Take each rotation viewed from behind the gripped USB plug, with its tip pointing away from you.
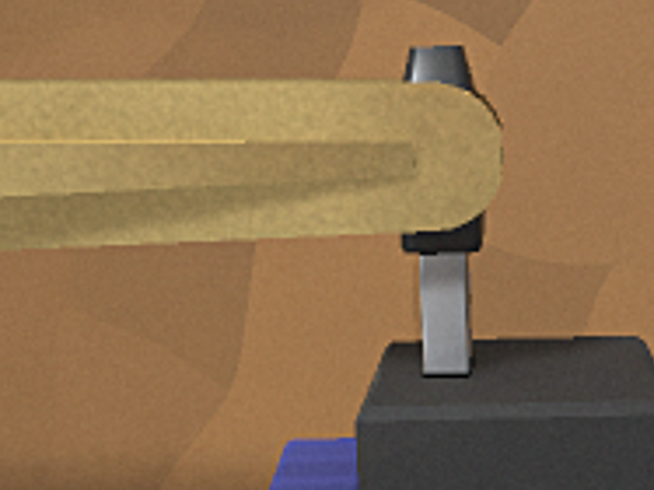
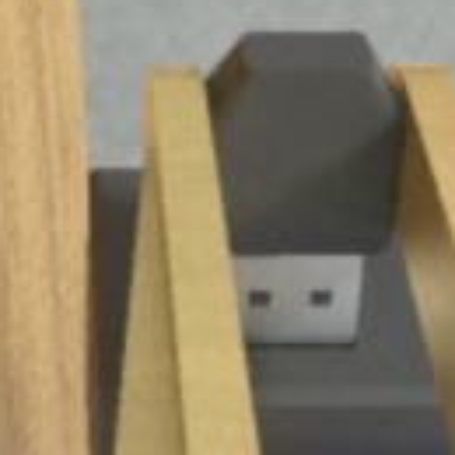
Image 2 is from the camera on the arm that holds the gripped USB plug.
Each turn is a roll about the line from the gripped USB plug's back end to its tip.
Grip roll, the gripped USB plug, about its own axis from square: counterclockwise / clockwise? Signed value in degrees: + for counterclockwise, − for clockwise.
0.0
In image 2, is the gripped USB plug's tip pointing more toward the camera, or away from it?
away
